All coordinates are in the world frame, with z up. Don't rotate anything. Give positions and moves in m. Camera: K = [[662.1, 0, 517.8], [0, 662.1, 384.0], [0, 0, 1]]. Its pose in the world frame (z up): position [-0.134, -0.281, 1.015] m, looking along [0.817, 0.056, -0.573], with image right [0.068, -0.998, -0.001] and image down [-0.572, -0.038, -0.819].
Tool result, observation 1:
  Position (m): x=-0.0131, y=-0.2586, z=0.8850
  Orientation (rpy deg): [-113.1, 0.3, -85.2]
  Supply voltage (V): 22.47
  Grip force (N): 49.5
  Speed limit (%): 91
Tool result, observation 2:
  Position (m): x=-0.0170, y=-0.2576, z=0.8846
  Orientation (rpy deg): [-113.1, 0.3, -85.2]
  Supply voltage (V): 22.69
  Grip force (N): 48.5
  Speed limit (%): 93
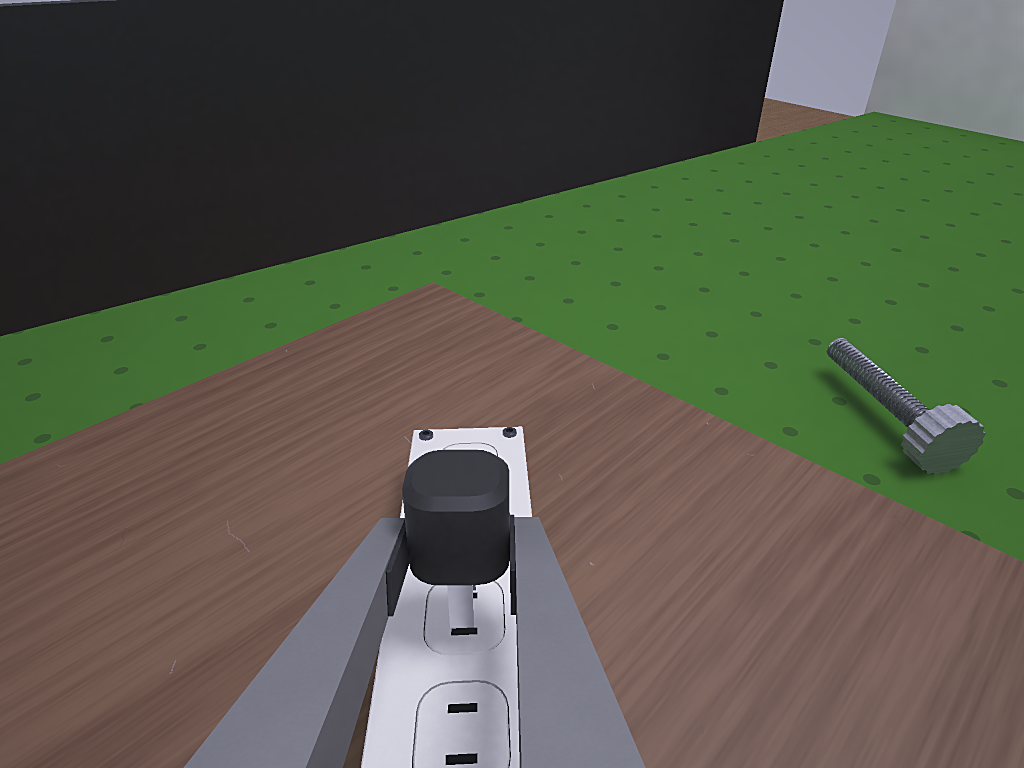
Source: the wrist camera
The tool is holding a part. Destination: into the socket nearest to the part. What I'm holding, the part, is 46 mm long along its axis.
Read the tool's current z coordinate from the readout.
0.8846 m
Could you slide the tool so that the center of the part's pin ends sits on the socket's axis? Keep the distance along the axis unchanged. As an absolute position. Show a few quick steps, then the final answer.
Now at x=-0.0170, y=-0.2576, z=0.8846
Move by x=0.0035, y=0.0004, z=-0.0004
x: -0.0170 + 0.0035 = -0.0135
y: -0.2576 + 0.0004 = -0.2572
z: 0.8846 - 0.0004 = 0.8842
Final answer: x=-0.0135, y=-0.2572, z=0.8842
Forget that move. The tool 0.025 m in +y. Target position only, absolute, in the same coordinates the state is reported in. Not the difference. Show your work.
Now at x=-0.0170, y=-0.2576, z=0.8846
Move by x=0.0000, y=0.0250, z=0.0000
x: -0.0170 + 0.0000 = -0.0170
y: -0.2576 + 0.0250 = -0.2326
z: 0.8846 + 0.0000 = 0.8846
Final answer: x=-0.0170, y=-0.2326, z=0.8846
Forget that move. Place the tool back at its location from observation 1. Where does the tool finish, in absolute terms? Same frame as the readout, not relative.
x=-0.0131, y=-0.2586, z=0.8850
